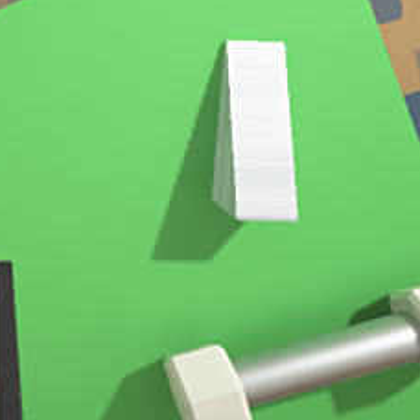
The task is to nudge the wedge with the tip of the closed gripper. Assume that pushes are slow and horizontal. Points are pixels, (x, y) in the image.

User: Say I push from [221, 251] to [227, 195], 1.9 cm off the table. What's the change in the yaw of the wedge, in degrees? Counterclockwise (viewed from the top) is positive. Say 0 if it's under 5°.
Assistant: -9

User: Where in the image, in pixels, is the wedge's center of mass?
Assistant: [253, 148]

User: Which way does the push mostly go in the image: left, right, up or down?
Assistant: up
